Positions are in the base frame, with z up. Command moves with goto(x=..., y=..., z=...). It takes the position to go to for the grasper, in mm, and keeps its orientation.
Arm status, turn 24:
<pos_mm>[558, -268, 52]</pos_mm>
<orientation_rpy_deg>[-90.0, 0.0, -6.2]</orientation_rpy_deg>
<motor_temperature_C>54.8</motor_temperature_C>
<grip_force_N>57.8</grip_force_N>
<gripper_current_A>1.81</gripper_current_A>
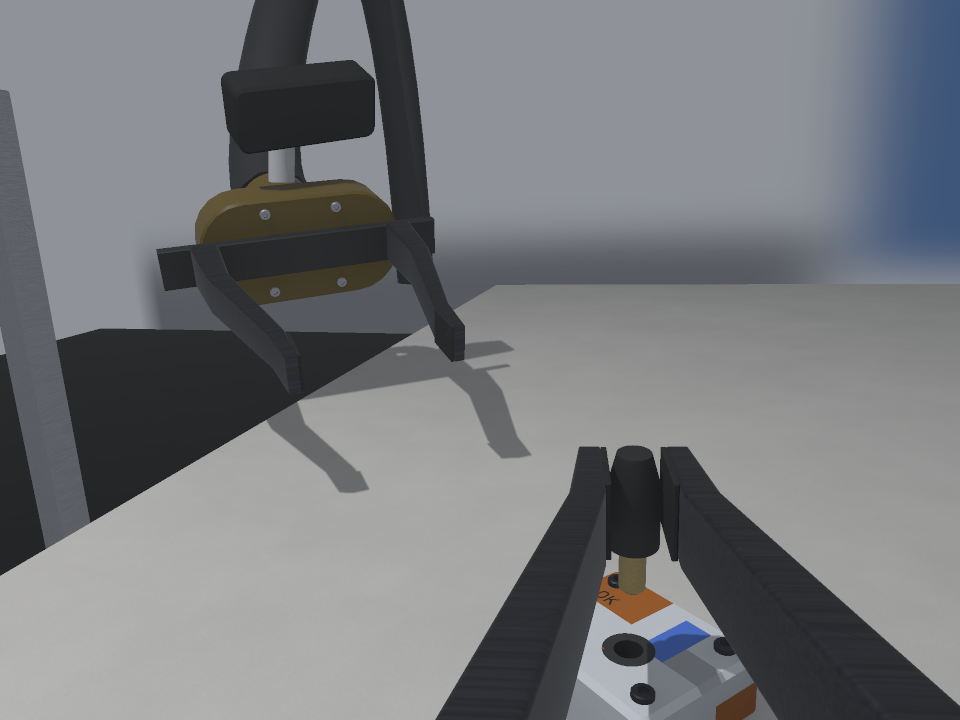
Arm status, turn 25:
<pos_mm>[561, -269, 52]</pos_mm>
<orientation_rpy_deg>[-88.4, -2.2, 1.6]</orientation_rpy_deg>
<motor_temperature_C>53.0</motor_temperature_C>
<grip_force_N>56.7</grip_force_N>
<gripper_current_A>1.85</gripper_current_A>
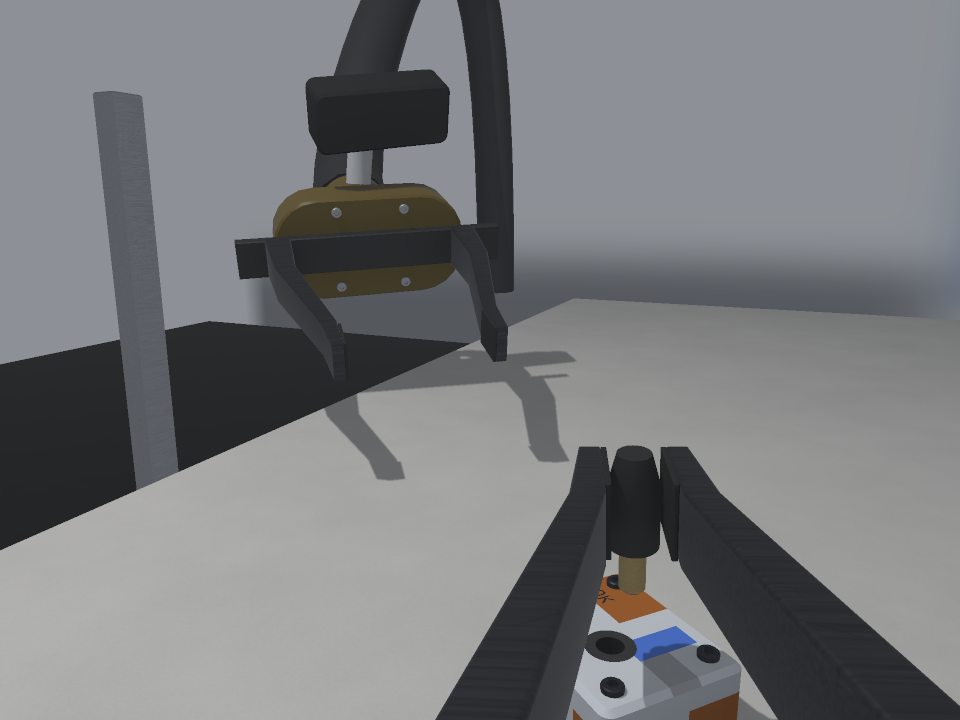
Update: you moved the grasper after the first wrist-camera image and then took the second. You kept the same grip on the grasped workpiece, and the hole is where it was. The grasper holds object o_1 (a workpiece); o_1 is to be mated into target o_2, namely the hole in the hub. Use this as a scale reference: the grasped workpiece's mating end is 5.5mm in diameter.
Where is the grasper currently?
[561, -269, 52]
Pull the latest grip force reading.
56.7 N
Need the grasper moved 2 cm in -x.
goto(x=541, y=-269, z=52)
